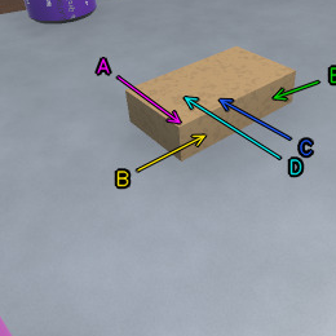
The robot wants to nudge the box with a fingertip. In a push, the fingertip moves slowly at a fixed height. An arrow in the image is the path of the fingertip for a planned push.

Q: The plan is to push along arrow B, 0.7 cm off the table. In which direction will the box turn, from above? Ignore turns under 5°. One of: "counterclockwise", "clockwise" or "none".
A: counterclockwise
